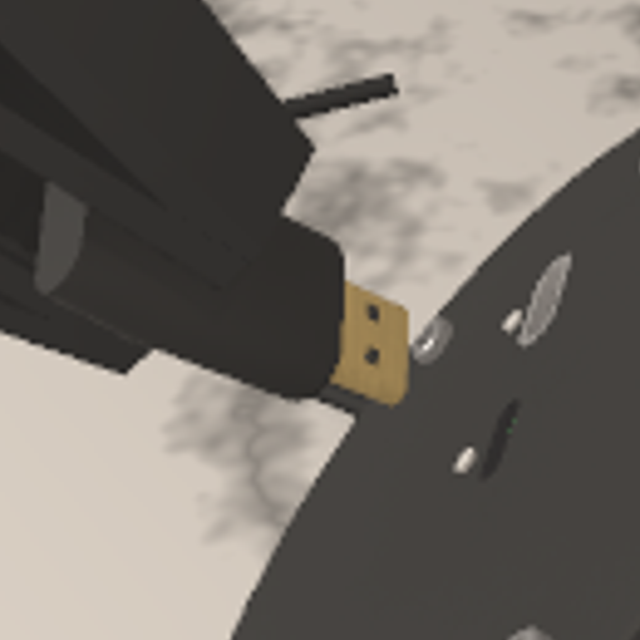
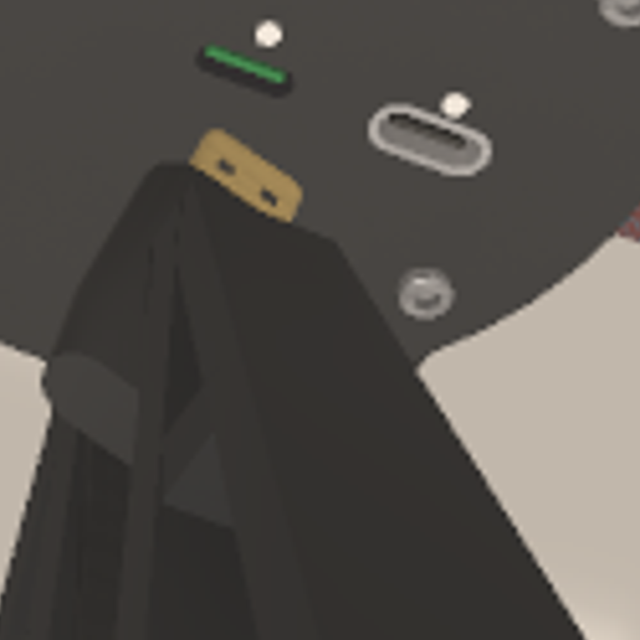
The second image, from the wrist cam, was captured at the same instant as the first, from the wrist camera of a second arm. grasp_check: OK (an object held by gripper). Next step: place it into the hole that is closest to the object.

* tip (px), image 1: [399, 356]
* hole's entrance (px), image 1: [499, 439]
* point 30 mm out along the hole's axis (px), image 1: [148, 195]
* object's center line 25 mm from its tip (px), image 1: [71, 215]
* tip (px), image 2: [252, 165]
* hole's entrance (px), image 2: [245, 71]
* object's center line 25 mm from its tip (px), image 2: [128, 416]
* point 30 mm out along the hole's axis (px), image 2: [265, 378]
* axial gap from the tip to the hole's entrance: 10.0 mm
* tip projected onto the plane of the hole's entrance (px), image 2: [247, 79]
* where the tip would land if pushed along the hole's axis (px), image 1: [506, 431]
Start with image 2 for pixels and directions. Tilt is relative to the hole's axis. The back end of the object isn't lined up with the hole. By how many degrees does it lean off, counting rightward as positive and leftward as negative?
-19°
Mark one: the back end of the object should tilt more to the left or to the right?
right
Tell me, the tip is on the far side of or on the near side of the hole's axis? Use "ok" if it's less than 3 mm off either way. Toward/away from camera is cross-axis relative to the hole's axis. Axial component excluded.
ok
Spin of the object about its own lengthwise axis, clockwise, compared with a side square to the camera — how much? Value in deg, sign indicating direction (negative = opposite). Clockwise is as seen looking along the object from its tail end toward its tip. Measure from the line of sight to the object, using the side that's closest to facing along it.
8
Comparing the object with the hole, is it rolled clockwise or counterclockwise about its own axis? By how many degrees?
clockwise, 3°
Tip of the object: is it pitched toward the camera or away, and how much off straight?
Away, 5°
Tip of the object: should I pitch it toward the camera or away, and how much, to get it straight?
Toward, 5°
